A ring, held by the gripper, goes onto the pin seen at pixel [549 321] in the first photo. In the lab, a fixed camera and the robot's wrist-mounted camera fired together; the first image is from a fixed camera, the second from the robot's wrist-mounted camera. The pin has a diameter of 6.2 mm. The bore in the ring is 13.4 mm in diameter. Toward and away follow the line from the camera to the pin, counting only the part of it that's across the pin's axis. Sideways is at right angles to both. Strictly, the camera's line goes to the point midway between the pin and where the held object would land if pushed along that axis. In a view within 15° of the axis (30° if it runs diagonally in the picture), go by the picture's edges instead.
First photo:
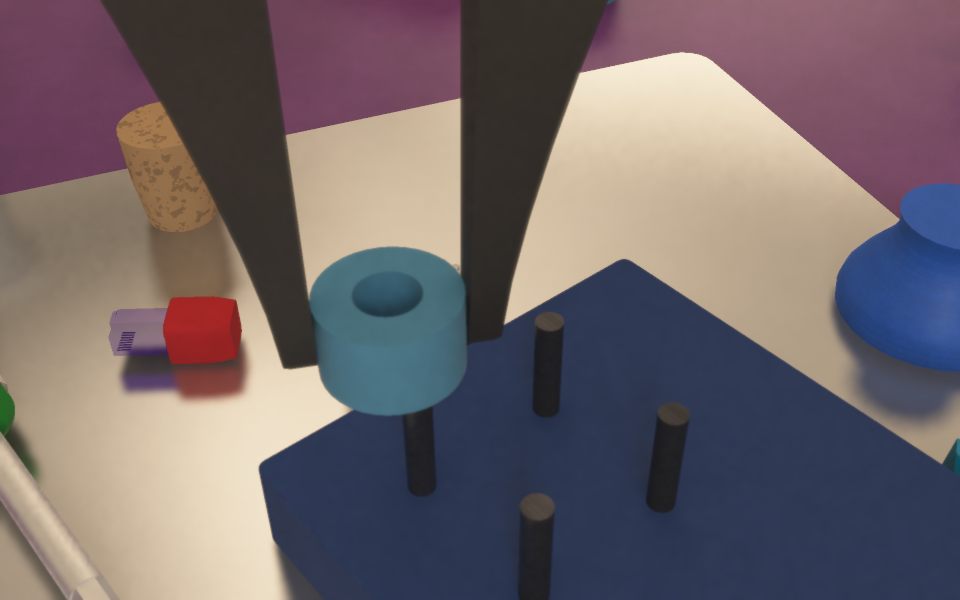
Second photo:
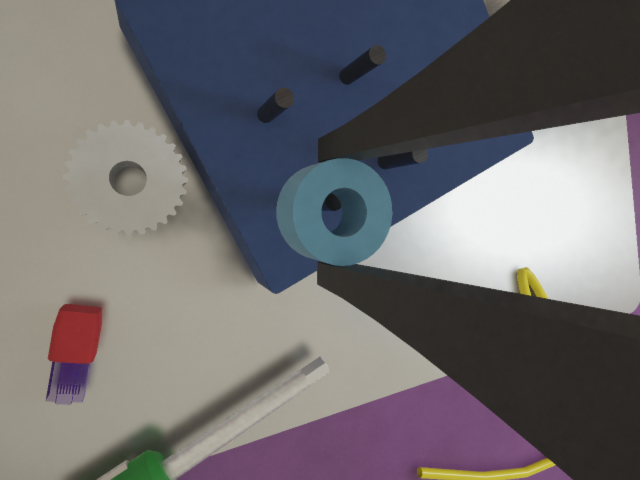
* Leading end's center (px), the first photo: (393,363)
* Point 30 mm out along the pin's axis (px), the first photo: (554,206)
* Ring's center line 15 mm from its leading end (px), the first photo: (388,305)
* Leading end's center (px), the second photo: (322,212)
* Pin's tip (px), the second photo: (284,97)
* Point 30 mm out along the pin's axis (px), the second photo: (316,69)
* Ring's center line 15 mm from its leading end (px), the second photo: (340,212)
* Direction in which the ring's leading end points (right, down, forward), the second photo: [-0.34, -0.05, 0.94]
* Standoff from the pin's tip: 4.9 mm
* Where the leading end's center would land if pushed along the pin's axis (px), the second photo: (317,212)
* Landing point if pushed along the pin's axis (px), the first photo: (394,380)
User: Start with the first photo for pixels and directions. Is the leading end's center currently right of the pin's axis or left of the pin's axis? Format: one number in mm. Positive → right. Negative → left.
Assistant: -32.3
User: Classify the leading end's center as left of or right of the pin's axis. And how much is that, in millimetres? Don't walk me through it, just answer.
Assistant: Left, 32.3 mm
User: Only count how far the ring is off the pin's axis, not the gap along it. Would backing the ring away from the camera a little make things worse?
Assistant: No
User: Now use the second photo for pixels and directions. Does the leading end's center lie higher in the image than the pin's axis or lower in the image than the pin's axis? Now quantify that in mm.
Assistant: Lower, 36.5 mm
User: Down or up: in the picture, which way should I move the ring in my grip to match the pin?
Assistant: up
